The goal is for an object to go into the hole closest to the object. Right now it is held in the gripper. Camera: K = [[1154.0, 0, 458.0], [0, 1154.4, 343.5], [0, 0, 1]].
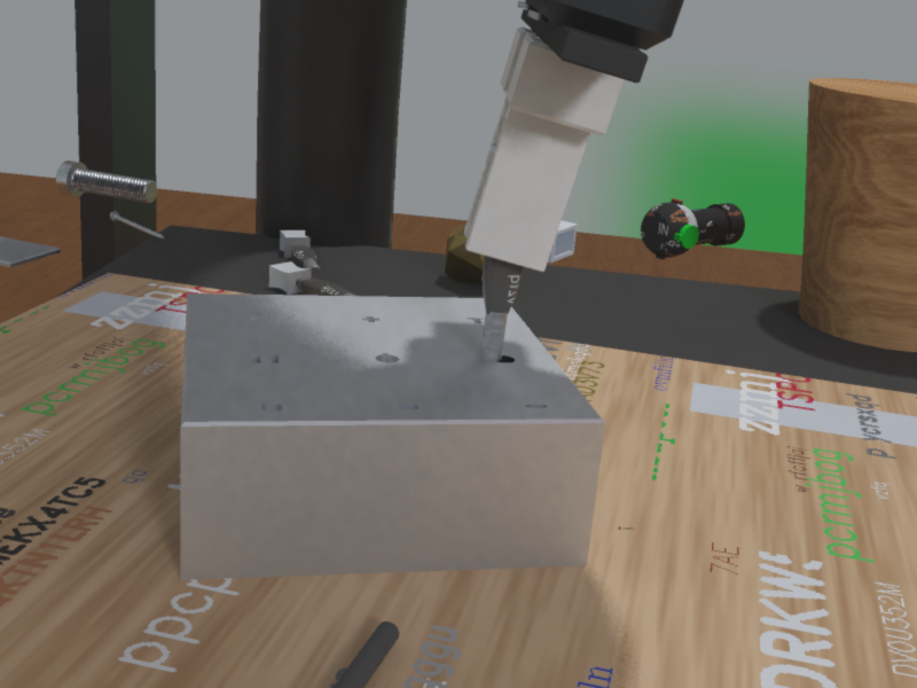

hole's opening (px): (503, 359)
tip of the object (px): (490, 357)
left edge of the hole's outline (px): (492, 358)
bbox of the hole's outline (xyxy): [492, 355, 515, 363]
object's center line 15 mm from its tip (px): (497, 304)
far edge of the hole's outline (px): (504, 355)
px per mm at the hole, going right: 3.7
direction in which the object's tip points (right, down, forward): [-0.12, 0.93, 0.34]
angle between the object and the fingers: 10°
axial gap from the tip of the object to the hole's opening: 0.3 mm
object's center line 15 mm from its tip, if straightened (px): (495, 304)
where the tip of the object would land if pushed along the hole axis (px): (490, 358)
